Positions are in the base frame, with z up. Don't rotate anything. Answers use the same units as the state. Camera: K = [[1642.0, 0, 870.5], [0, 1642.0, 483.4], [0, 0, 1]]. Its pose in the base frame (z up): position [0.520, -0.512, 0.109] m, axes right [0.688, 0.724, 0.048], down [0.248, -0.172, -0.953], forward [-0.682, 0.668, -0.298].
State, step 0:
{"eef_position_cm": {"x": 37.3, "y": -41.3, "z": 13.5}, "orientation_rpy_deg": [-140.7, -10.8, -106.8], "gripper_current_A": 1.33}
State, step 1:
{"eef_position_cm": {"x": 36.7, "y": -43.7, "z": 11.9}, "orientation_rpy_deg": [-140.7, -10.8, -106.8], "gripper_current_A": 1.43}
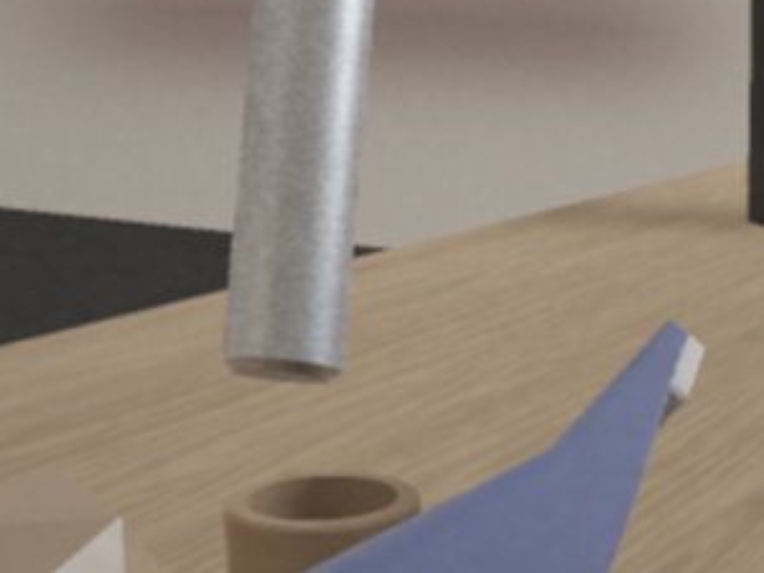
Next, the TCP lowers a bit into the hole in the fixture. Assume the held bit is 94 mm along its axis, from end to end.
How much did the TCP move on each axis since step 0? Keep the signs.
{"x": -0.6, "y": -2.4, "z": -1.6}
